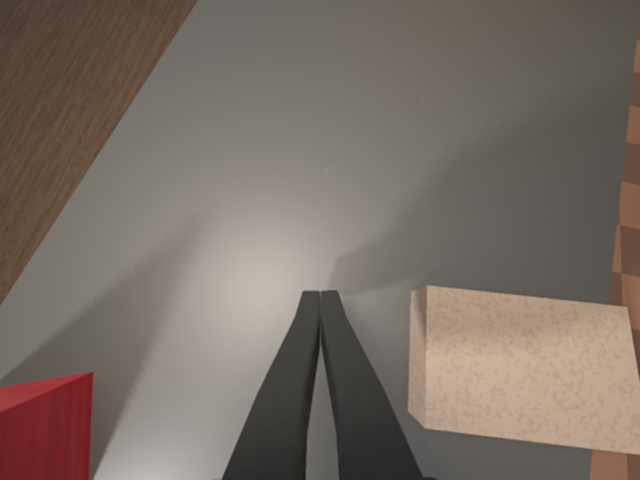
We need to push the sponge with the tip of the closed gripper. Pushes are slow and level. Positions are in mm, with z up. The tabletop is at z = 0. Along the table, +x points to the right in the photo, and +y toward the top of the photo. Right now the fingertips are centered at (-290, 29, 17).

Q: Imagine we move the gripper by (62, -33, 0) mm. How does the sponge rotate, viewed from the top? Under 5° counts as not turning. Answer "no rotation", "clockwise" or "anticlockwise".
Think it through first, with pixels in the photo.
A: The push goes from (320, 304) to (457, 380).
In the photo, it goes mostly right.
The center of mass is at (513, 361). Projected to the push's height, it's at (519, 362).
The push's line passes below the center of mass.
Pushing right, below the center of mass, turns it counterclockwise.
Answer: anticlockwise
